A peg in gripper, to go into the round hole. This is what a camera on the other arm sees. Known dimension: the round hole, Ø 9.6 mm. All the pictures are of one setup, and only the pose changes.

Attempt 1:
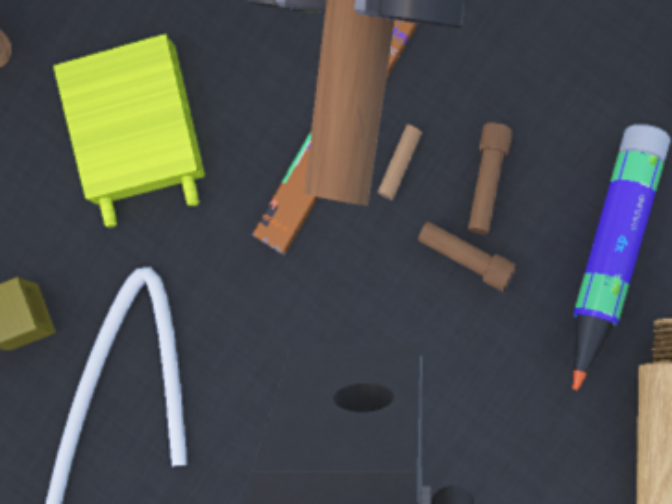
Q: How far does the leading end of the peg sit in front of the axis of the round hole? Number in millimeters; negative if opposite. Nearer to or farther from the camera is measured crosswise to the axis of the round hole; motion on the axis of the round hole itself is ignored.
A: -2

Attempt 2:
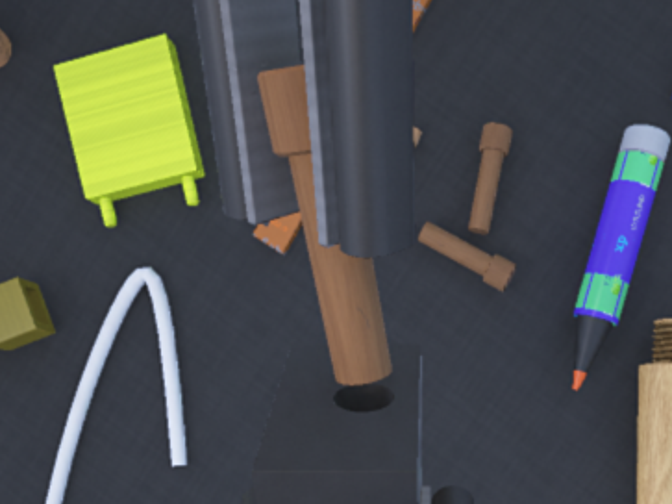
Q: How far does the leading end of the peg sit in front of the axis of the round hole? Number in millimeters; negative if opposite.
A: 0

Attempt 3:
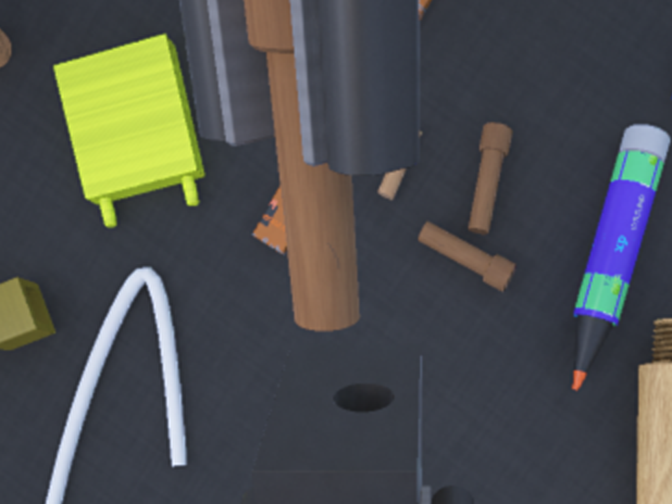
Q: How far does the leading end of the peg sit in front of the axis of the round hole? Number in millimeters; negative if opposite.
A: 9

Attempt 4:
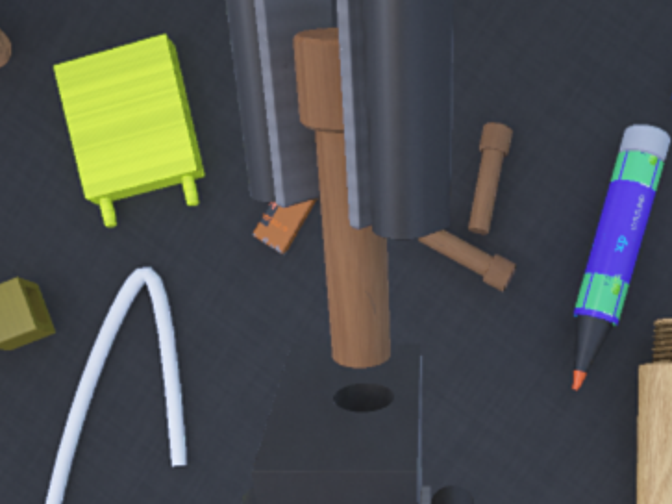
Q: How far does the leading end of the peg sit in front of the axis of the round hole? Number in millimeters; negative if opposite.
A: 0

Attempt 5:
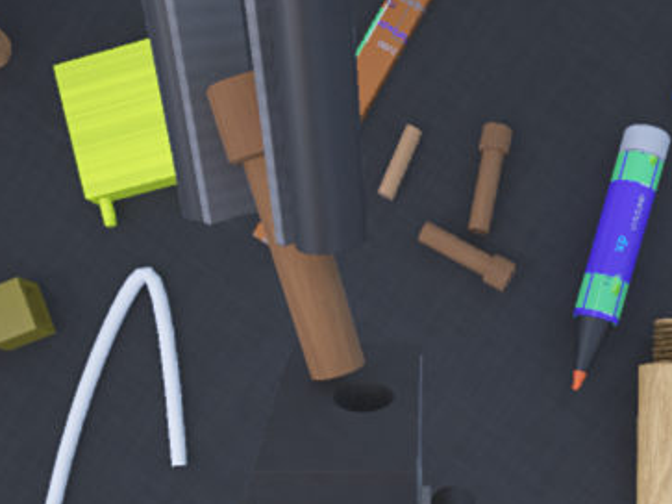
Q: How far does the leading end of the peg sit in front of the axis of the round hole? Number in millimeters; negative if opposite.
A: -4

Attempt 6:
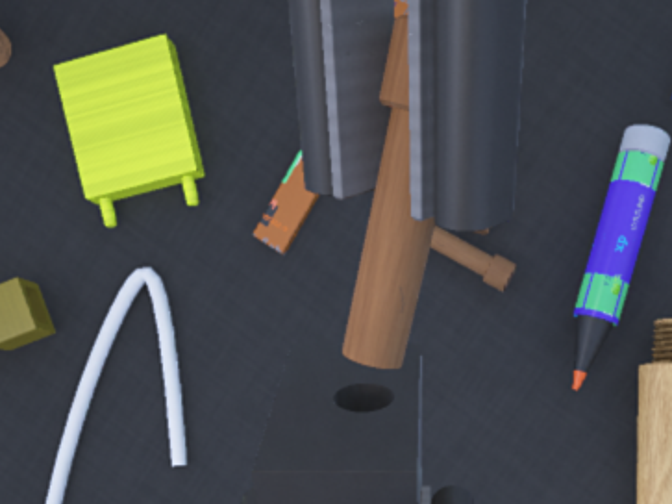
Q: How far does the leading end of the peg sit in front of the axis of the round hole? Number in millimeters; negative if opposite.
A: 7

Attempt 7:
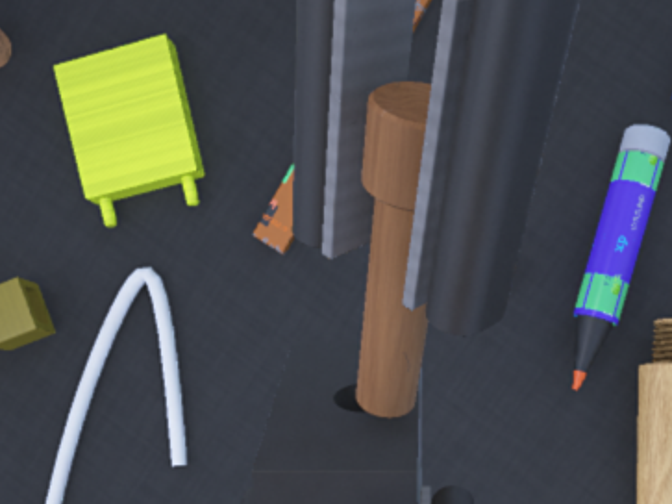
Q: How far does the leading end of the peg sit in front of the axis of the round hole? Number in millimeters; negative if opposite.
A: 7
